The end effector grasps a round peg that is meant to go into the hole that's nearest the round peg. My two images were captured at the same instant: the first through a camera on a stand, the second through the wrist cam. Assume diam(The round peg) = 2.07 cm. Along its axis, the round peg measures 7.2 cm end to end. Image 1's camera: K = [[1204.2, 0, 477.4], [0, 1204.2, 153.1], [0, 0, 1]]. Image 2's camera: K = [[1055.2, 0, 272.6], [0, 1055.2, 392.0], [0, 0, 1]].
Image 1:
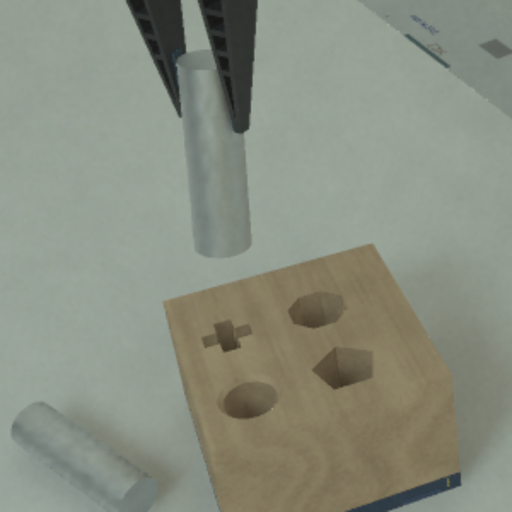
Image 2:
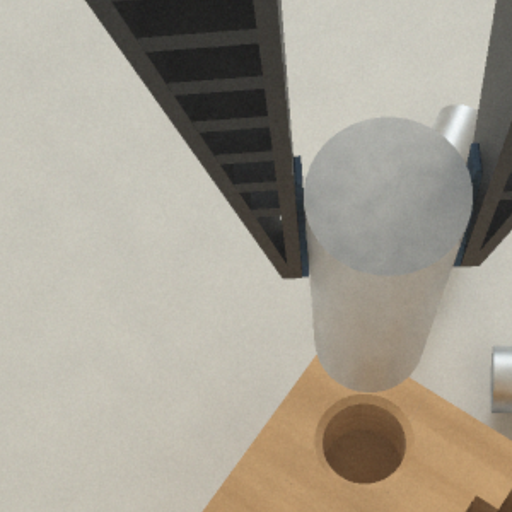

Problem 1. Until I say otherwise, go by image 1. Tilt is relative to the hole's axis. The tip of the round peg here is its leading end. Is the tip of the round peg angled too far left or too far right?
Too far left
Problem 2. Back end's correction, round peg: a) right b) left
b
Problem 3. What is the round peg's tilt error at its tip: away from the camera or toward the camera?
The tip is off by 5° toward the camera.
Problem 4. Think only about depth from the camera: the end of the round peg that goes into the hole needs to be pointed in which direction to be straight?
Away from the camera
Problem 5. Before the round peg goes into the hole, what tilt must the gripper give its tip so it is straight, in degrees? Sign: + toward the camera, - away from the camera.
-5°
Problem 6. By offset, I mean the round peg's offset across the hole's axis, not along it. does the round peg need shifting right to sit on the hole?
no
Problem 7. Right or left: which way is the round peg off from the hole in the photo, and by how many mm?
Right, 1 mm
